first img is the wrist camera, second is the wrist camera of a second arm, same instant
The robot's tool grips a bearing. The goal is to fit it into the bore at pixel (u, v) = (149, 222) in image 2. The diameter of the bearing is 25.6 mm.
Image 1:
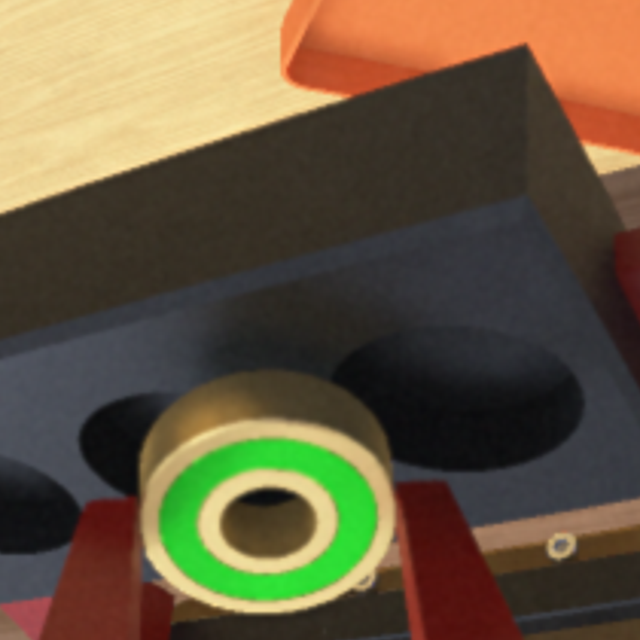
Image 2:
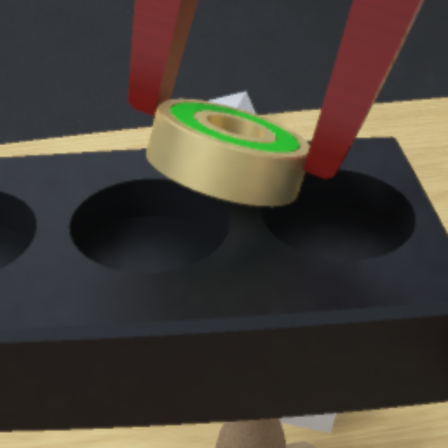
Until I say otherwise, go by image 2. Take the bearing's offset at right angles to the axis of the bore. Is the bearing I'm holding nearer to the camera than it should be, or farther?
It's farther than it should be.

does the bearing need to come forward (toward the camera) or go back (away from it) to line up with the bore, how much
forward, 4.8 mm

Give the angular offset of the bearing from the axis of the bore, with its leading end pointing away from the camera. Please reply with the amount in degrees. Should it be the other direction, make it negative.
-13

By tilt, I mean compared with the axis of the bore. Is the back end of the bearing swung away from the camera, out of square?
Yes
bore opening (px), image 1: (194, 459)
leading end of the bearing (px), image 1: (265, 471)
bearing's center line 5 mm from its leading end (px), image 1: (267, 503)
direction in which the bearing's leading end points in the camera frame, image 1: [-0.02, -0.60, 0.80]
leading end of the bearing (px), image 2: (222, 171)
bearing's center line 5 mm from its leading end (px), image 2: (230, 143)
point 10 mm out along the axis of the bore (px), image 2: (146, 170)
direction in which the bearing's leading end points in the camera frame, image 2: [-0.23, 0.90, 0.38]
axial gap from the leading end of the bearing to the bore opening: 6.4 mm
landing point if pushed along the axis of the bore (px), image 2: (221, 204)
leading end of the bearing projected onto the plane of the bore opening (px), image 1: (272, 419)
